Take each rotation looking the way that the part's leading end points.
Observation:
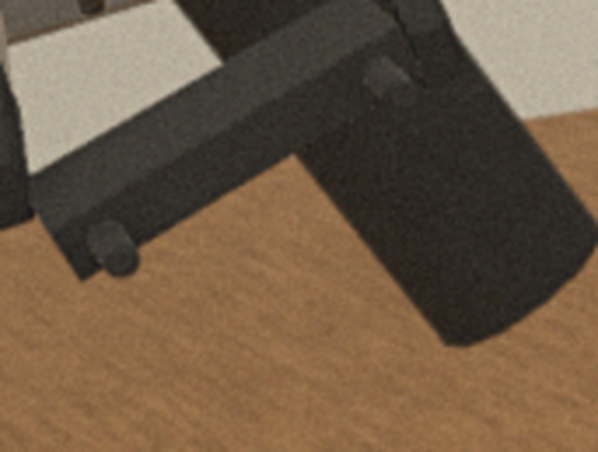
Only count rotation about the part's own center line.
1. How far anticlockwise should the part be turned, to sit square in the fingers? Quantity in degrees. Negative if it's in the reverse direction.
+10.0
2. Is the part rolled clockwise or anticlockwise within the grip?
Clockwise
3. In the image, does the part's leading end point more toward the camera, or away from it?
Toward
